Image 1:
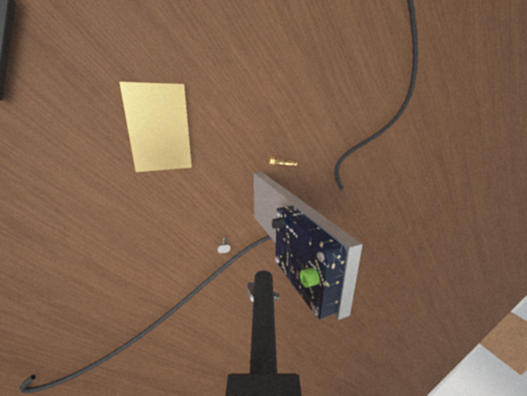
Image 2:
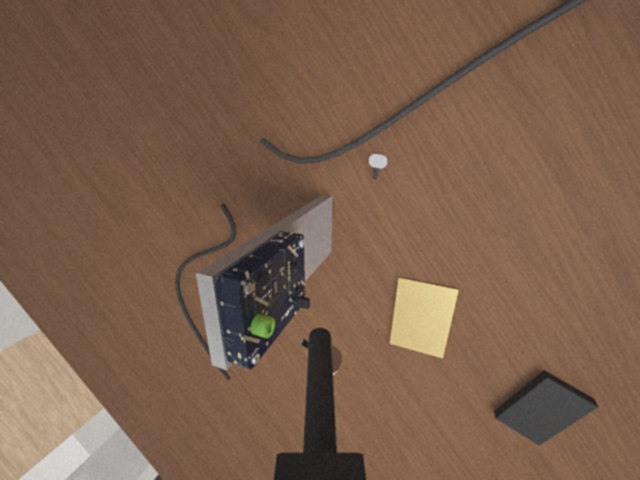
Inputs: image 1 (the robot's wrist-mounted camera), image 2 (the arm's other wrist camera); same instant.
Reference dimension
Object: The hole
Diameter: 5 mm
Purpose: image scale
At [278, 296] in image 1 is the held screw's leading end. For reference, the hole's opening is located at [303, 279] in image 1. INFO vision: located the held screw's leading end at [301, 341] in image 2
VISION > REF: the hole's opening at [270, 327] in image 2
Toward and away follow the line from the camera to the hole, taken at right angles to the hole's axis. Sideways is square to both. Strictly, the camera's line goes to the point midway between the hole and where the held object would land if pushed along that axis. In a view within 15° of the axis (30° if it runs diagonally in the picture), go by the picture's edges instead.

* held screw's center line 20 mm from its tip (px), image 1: [248, 291]
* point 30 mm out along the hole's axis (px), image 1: [259, 292]
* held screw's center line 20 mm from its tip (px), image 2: [338, 365]
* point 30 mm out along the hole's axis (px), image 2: [325, 343]
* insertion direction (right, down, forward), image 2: [-0.93, -0.14, 0.35]
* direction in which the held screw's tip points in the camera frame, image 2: [-0.84, -0.53, 0.10]
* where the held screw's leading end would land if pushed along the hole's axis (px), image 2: [264, 330]
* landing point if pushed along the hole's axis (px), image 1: [307, 286]

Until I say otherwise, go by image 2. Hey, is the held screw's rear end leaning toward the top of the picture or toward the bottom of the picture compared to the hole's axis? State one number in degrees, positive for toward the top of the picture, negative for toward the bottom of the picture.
-17

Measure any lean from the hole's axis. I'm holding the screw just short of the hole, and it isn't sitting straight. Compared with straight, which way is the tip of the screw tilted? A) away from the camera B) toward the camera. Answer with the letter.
B

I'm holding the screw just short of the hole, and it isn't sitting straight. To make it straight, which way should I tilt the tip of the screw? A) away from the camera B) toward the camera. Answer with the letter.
A

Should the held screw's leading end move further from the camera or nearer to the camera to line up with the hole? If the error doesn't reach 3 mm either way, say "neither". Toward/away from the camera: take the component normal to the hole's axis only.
further

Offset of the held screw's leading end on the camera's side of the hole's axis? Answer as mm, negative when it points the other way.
5
